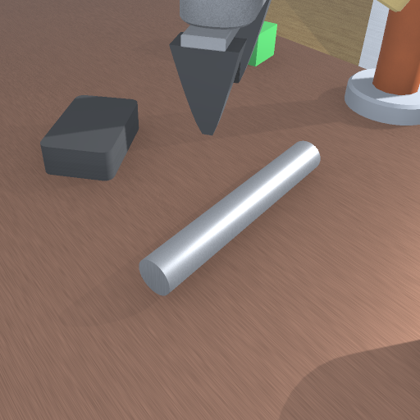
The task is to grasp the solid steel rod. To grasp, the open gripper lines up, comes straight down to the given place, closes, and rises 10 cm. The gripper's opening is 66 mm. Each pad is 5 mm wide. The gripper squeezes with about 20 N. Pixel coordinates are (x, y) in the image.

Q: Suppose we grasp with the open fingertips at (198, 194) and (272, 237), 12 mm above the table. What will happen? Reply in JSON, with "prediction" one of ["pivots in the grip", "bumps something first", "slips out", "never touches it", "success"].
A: {"prediction": "success"}
